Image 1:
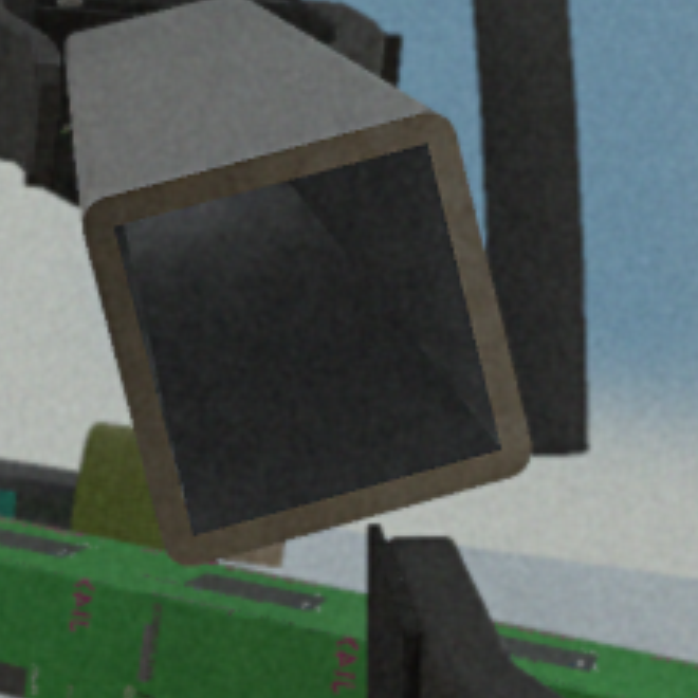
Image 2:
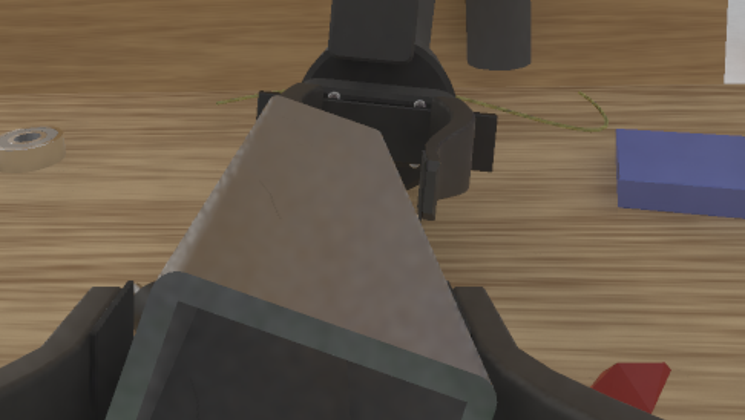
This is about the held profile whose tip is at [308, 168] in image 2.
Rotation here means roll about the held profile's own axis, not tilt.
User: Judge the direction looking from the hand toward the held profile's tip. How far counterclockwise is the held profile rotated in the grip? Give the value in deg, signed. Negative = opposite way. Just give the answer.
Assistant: -19

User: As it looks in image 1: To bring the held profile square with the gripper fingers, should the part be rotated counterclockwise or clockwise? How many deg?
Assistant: clockwise, 19 degrees

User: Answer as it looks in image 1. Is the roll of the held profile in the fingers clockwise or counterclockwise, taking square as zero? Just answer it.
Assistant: counterclockwise

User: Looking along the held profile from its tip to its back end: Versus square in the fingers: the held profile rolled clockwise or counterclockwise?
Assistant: counterclockwise
